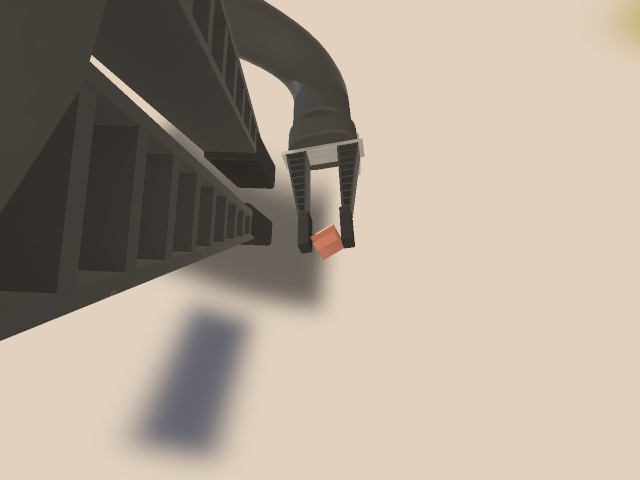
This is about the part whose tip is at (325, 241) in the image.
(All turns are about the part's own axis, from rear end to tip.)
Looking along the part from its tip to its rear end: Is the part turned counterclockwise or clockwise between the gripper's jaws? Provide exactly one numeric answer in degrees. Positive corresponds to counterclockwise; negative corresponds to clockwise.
23
